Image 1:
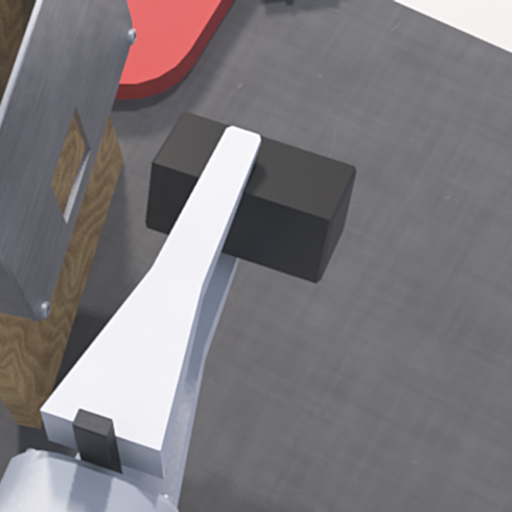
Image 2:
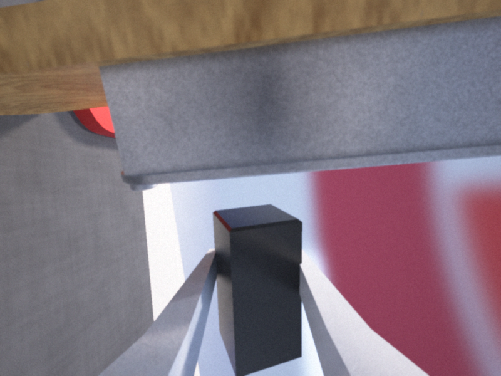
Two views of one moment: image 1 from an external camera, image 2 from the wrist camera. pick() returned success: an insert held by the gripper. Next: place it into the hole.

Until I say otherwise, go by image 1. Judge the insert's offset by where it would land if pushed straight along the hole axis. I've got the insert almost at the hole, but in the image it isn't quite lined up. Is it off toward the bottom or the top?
top
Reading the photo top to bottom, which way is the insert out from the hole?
Toward the top
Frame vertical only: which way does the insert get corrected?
Toward the bottom
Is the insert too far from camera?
Yes
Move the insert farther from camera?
No
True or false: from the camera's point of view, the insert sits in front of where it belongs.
False
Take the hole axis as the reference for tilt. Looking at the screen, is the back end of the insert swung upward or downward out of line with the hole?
downward
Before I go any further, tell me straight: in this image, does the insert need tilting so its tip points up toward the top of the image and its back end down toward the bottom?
No
